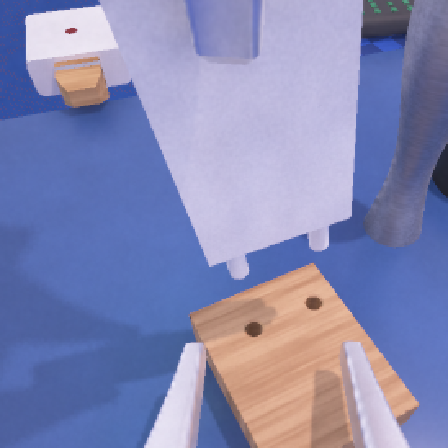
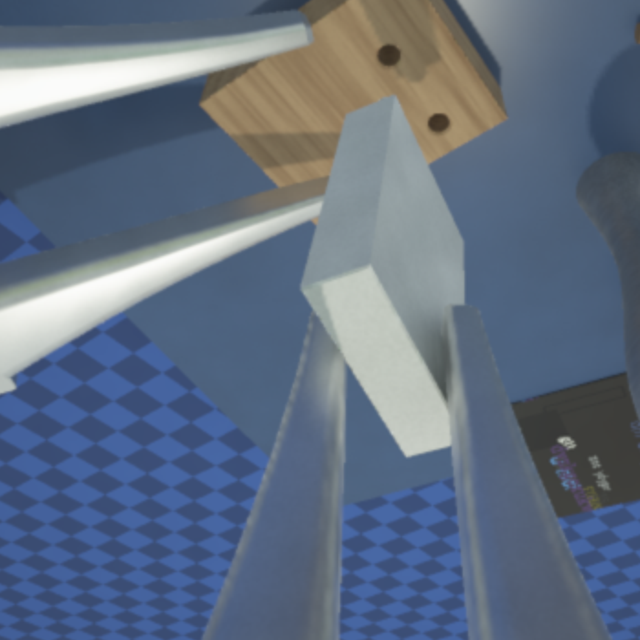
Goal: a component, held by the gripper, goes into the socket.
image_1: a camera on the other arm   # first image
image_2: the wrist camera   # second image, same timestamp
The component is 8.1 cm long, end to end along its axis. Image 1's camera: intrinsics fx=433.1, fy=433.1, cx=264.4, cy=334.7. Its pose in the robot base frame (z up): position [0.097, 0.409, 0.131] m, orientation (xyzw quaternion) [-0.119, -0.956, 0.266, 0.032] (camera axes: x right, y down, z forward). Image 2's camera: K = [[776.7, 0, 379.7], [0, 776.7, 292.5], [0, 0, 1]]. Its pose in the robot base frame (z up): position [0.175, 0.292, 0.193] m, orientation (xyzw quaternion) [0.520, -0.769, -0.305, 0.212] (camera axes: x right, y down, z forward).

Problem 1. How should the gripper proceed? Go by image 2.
Tilt the component's rear end 4° right and 8° farther from the camera, pivoting on its tip. Turn it 10° counterclockwise, as seen from its rear end. Shift the component 2 mm right and 3 mm farther from the camera. Then slide it straight in.
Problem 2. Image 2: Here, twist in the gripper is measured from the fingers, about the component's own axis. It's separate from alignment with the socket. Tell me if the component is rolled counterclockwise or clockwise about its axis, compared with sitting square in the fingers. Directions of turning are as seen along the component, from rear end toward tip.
Counterclockwise
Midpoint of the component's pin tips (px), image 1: (279, 258)
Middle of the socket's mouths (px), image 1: (284, 314)
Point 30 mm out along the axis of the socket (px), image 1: (287, 263)
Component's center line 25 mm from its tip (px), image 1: (269, 199)
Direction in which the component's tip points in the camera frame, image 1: [0.14, 0.46, 0.88]
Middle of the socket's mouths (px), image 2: (414, 91)
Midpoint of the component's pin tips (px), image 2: (410, 152)
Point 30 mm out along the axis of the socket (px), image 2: (419, 150)
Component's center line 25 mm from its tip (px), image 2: (405, 202)
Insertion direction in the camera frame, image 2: [-0.01, -0.69, 0.72]
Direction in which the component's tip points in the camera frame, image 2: [0.07, -0.59, 0.80]
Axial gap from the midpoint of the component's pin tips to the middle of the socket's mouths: 35 mm
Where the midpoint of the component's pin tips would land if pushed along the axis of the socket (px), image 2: (405, 83)
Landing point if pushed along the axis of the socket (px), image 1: (276, 320)
